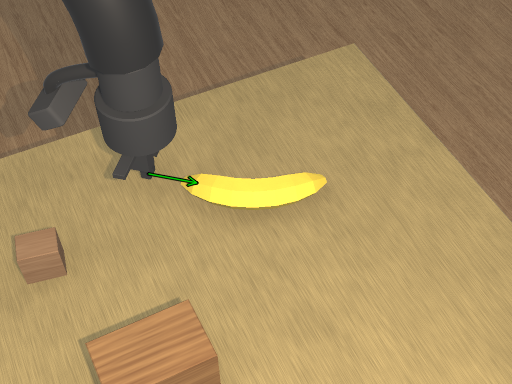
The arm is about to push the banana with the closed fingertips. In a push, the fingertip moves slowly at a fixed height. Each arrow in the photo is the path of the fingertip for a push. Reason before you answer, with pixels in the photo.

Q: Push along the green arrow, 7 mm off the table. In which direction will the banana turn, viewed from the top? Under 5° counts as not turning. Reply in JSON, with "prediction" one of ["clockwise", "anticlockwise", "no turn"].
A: Center of mass: [253, 190]
Path: [148, 173] to [196, 182]
Looking along the push, its line passes 1 mm left of the center of mass.
That leaves almost no lever to turn it.
Answer: {"prediction": "no turn"}
